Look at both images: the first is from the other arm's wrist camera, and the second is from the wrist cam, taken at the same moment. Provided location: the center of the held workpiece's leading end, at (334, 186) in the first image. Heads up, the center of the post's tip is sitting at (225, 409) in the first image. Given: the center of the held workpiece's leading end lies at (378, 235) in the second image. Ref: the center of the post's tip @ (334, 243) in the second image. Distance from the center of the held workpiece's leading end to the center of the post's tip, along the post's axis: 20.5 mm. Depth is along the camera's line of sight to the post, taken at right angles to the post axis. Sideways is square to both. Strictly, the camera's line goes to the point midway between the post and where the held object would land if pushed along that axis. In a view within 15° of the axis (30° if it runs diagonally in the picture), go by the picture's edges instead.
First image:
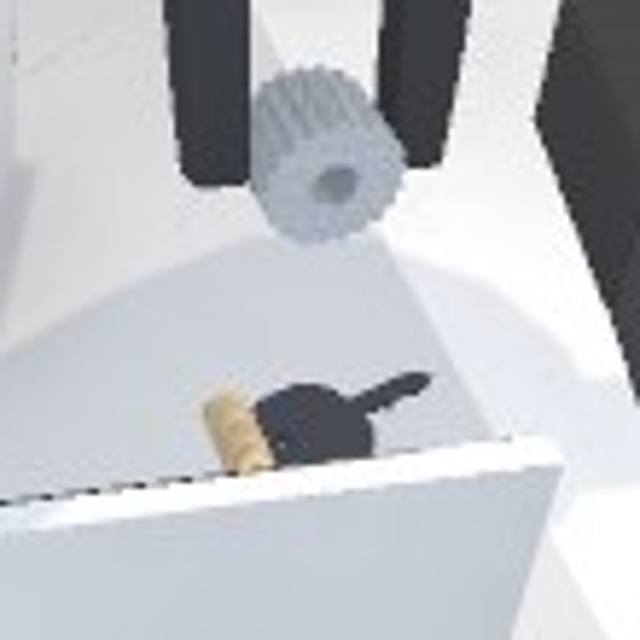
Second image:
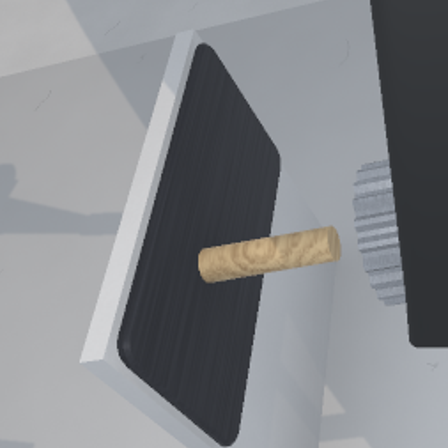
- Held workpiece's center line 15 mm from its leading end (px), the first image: (303, 133)
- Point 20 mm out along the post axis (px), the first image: (190, 327)
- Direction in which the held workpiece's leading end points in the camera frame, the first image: [0.18, 0.59, -0.79]
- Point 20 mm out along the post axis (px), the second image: (423, 227)
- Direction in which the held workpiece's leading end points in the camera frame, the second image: [-0.96, 0.17, 0.22]
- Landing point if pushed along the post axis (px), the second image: (267, 254)
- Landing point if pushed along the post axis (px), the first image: (381, 266)
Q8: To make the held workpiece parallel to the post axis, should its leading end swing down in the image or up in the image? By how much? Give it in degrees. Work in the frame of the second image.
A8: 0°
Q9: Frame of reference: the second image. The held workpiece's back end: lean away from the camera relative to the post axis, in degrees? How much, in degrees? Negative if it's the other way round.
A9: 1
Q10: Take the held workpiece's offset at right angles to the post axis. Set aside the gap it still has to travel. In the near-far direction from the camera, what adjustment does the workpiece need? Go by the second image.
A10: Move it farther from the camera.
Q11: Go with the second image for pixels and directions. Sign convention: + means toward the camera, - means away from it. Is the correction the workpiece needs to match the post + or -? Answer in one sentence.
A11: The correction is -.
